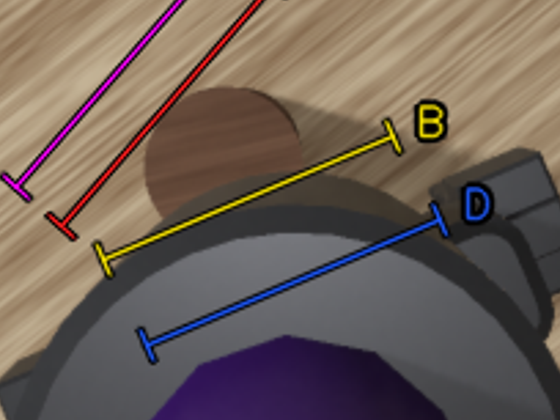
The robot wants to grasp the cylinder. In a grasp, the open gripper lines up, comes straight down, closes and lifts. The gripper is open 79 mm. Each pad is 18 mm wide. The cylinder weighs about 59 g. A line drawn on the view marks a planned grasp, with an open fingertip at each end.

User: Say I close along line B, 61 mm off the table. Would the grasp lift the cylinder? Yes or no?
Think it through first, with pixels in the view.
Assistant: Open fingertips: [103, 259] and [392, 136]
Way in: clear.
The fingers overlap it by 36 mm from their tips.
Width at the pads: 35 mm
Once gripped, the pads press on it about 10° from head-on.
Weight: about 59 g
Center of mass: [232, 156], 11 mm horizontally from the middle of where it's gripped
The pads can hold that.
Answer: Yes
